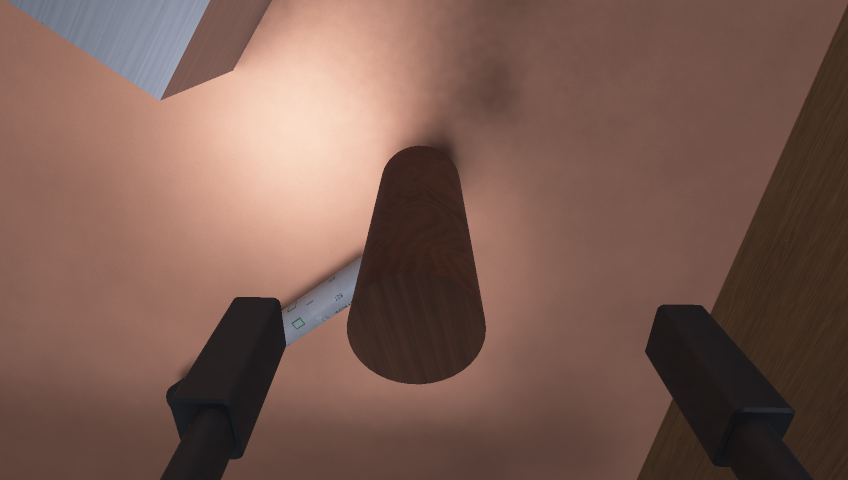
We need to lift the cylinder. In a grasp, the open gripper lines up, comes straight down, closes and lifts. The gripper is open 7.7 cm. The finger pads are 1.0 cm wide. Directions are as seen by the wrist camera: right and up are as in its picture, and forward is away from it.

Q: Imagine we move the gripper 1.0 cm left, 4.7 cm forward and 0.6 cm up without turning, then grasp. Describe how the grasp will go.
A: It's held firmly, and lifts cleanly.

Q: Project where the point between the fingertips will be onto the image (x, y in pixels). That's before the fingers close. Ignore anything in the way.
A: [421, 278]

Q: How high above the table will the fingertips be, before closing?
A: 7.0 cm
